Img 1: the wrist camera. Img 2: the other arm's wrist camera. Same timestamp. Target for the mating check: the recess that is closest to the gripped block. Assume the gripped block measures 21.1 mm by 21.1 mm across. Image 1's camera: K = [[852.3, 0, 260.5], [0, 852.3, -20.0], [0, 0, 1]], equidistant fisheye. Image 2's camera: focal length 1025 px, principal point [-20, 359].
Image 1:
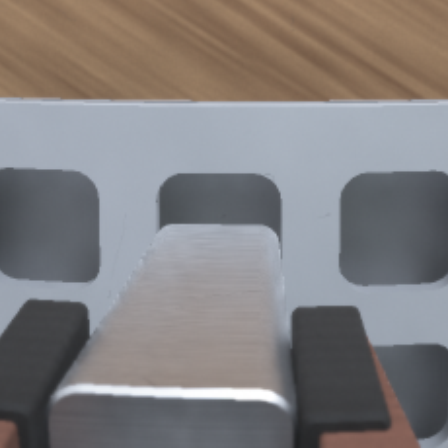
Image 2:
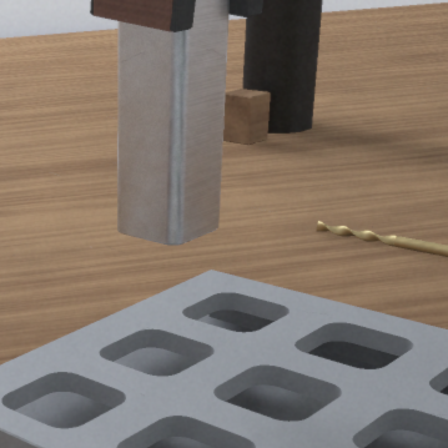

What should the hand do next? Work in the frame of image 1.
It's lined up and straight, so guide it straight in.
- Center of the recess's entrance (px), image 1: [218, 234]
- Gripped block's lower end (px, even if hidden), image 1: [217, 283]
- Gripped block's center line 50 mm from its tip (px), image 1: [195, 389]
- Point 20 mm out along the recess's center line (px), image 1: [213, 254]
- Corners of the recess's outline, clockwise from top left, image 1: [156, 172], [281, 173], [281, 294], [157, 292]
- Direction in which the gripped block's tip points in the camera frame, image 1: [0.00, 0.11, 0.99]
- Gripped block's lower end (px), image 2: [167, 229]
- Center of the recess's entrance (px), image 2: [156, 351]
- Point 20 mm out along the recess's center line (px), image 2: [157, 285]
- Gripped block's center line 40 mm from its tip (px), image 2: [171, 76]
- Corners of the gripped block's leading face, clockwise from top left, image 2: [114, 232], [161, 214], [221, 227], [175, 246]
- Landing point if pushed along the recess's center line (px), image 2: [164, 351]
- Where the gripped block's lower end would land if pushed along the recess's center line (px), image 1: [225, 242]
